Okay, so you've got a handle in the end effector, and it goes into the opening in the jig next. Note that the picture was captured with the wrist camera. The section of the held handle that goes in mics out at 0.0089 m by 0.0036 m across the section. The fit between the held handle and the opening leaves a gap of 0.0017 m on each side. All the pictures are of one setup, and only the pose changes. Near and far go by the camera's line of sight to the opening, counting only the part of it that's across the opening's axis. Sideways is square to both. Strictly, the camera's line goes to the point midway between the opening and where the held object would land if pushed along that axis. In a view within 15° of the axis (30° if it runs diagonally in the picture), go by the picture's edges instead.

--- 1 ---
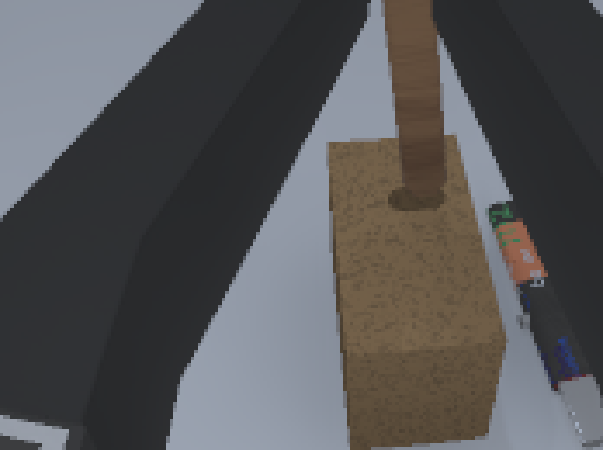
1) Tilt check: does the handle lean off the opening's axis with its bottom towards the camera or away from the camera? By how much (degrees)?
6° away

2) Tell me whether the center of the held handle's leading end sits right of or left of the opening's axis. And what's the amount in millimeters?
1.8 mm right

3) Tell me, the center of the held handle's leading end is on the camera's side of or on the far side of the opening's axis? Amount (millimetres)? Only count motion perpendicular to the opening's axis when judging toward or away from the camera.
4.0 mm to the camera's side

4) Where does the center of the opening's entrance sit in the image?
[416, 198]

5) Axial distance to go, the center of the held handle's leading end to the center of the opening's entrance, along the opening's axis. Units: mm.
6.6 mm

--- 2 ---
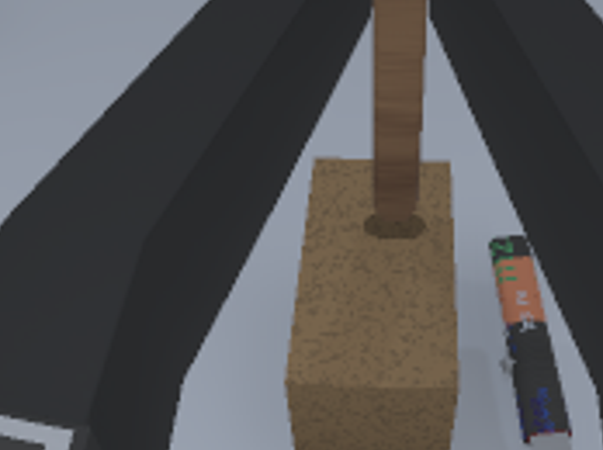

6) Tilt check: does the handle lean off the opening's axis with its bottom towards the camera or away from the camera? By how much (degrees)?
0°

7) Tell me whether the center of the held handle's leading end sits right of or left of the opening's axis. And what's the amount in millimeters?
0.0 mm

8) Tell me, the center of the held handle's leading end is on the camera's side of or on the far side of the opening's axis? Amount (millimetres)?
0.0 mm

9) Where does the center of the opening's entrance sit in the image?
[394, 225]

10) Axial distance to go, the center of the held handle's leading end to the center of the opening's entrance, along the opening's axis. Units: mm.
2.4 mm

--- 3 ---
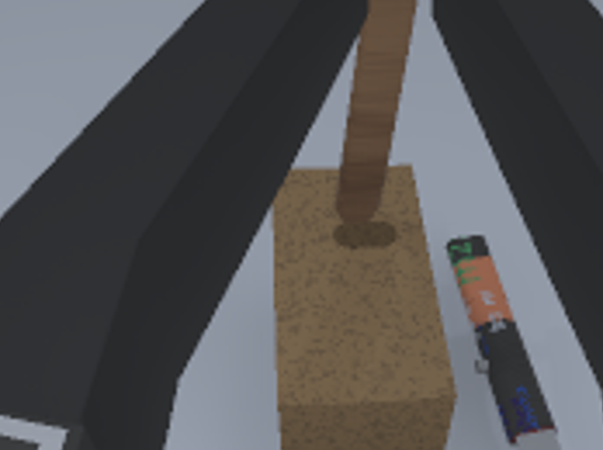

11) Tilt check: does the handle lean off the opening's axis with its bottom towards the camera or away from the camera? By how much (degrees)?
1° towards

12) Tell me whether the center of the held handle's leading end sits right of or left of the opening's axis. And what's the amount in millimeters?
2.1 mm left

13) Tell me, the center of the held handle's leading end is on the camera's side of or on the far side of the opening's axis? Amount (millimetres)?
3.3 mm to the far side

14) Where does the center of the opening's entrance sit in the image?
[365, 234]

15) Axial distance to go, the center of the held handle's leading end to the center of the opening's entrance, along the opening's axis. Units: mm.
0.7 mm

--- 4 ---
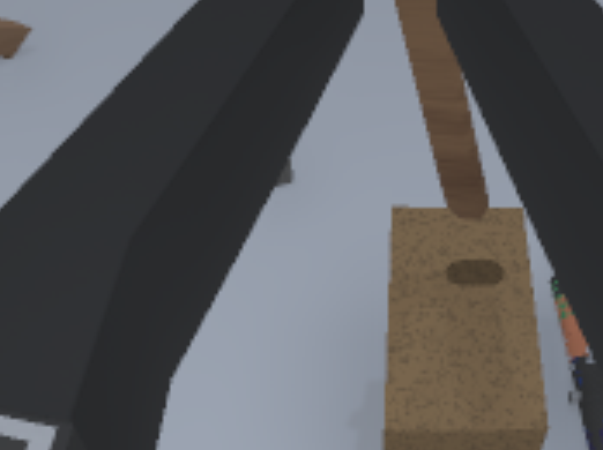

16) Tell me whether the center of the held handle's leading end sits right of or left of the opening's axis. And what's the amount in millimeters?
2.4 mm left

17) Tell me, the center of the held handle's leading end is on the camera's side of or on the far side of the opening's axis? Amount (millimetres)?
0.7 mm to the far side

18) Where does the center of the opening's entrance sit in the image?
[475, 272]

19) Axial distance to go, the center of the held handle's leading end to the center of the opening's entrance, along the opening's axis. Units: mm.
17.5 mm

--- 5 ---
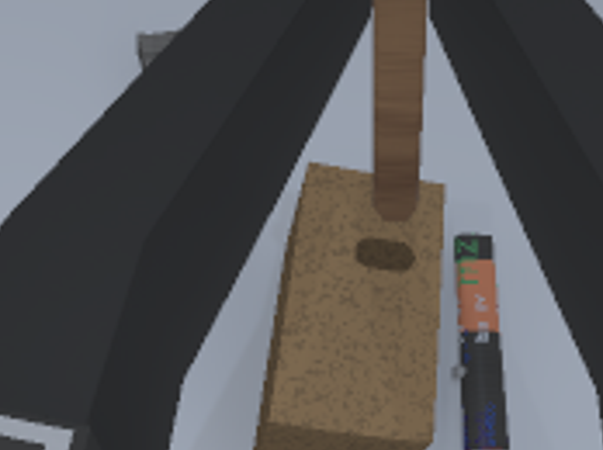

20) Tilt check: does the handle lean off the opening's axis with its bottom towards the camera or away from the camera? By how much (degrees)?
9° towards

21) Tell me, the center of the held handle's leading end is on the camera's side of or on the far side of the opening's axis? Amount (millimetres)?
5.7 mm to the far side

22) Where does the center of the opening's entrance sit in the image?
[385, 254]

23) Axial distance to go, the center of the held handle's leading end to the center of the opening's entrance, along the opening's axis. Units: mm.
5.7 mm

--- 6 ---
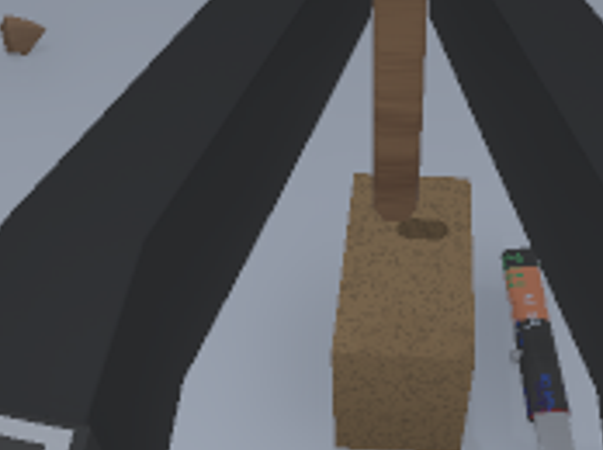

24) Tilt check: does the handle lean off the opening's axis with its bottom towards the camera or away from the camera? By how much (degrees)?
3° away

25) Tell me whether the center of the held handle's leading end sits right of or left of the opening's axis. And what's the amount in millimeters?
6.1 mm left

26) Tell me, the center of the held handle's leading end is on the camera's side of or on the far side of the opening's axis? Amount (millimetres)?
24.2 mm to the camera's side

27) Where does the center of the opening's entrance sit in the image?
[422, 229]

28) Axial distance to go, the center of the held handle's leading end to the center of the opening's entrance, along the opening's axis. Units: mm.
27.8 mm

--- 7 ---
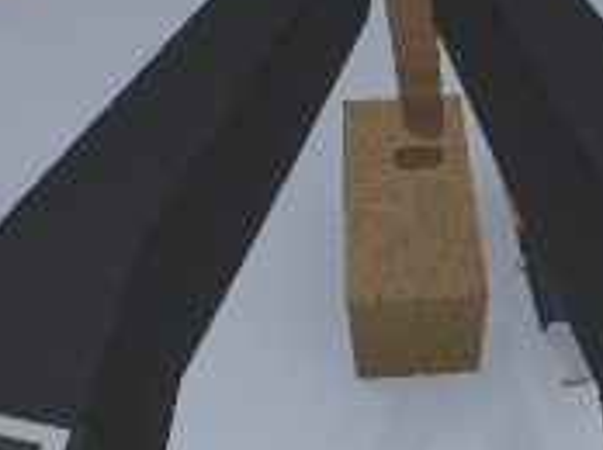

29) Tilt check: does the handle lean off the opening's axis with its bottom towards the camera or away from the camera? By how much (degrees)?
11° away

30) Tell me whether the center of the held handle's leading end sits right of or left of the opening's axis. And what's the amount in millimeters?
1.3 mm right

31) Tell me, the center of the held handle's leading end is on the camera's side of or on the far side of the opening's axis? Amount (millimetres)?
6.9 mm to the camera's side

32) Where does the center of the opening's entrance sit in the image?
[419, 156]

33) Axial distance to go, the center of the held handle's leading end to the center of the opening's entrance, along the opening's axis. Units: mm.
16.9 mm

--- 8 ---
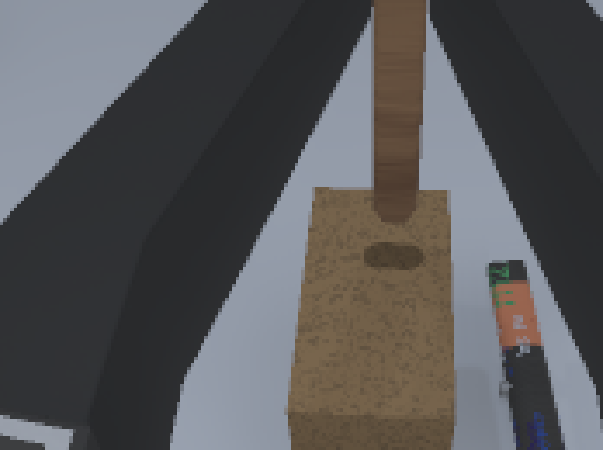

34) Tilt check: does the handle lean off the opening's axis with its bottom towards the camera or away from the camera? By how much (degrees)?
0°

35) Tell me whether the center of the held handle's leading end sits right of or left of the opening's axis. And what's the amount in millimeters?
0.1 mm left

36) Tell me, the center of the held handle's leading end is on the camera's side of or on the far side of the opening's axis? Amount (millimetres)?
1.5 mm to the far side

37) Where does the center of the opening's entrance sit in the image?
[393, 255]

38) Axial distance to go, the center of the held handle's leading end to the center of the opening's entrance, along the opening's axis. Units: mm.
10.2 mm
